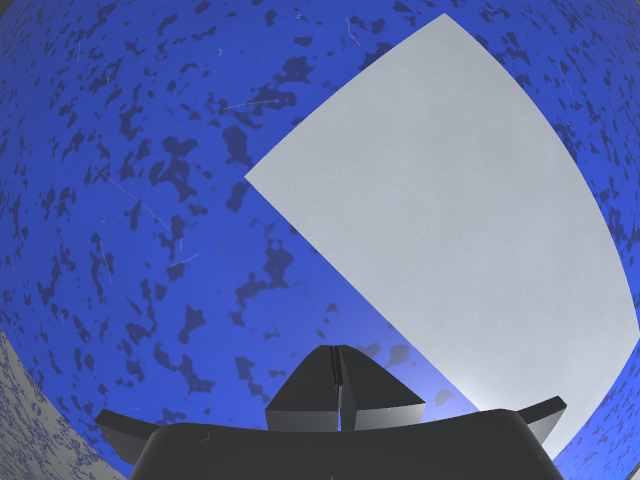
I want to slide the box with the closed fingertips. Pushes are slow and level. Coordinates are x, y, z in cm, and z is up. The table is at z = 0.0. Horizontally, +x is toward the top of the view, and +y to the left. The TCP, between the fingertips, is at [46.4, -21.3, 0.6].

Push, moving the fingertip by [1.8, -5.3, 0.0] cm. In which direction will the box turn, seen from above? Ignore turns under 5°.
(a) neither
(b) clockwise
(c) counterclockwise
a
